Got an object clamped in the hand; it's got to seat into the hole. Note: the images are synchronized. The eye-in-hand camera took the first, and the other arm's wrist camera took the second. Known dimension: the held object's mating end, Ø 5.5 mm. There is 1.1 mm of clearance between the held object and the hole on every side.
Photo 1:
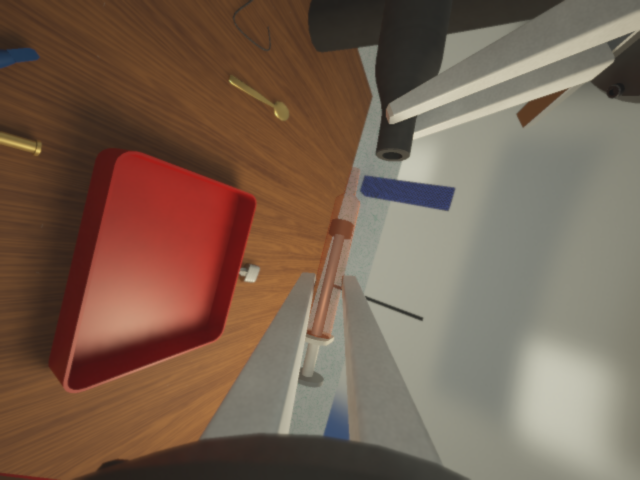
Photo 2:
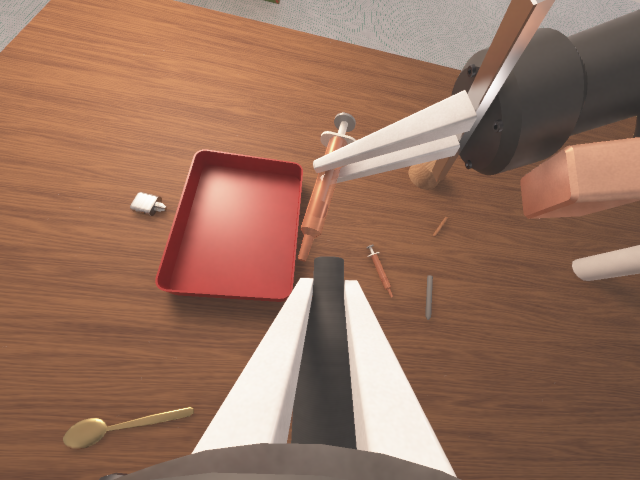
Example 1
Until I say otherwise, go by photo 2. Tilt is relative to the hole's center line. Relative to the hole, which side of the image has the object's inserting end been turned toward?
Left
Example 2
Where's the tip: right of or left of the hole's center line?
left
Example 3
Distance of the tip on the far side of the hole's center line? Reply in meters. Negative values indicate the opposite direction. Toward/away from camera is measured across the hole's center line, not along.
+0.0165
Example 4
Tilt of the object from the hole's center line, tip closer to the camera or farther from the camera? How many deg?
closer, 0.6 degrees
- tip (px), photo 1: (355, 169)
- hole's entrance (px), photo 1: (392, 156)
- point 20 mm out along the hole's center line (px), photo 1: (383, 206)
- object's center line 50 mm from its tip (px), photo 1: (330, 274)
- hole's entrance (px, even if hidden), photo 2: (329, 259)
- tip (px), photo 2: (301, 260)
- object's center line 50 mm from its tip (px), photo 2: (327, 177)
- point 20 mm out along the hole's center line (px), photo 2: (329, 216)
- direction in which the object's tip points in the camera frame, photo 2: [-0.27, 0.92, -0.28]
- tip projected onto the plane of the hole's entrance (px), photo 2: (301, 264)
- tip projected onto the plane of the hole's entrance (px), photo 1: (356, 165)
